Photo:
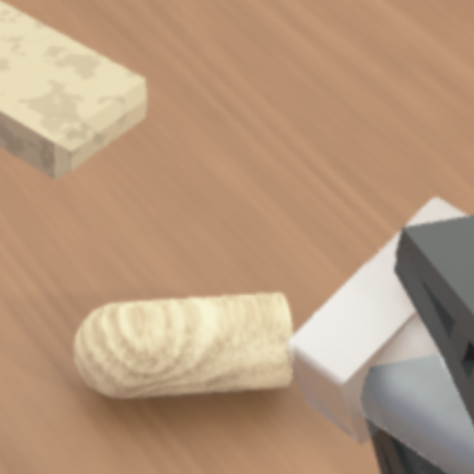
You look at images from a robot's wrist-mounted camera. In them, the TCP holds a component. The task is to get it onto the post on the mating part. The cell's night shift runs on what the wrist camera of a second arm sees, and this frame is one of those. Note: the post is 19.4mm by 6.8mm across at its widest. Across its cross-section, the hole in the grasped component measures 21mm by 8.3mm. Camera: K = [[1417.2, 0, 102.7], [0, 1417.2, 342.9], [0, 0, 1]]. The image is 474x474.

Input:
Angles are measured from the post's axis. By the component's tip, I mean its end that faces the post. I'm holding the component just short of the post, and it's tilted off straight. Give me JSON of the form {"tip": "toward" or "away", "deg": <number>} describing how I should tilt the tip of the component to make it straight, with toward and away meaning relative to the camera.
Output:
{"tip": "toward", "deg": 11}

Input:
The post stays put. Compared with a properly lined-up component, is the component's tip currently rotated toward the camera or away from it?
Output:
The tip is rotated 11° away from the camera.

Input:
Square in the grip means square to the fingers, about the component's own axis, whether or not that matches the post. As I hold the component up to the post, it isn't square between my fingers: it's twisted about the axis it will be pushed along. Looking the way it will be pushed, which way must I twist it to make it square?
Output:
Clockwise

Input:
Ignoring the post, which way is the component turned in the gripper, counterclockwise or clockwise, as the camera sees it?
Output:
It's turned counterclockwise in the gripper.

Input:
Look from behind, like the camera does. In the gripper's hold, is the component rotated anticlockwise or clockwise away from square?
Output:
It's rotated anticlockwise by 20 degrees.

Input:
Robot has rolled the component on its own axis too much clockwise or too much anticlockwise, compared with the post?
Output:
anticlockwise

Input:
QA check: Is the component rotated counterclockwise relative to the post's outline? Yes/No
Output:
Yes

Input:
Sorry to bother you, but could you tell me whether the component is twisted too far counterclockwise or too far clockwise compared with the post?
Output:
Counterclockwise

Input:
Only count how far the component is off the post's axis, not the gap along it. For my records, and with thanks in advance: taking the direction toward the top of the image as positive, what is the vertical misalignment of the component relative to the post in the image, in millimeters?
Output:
-2.2 mm

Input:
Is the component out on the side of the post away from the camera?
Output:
No

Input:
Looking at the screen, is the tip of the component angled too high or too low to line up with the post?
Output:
Too high
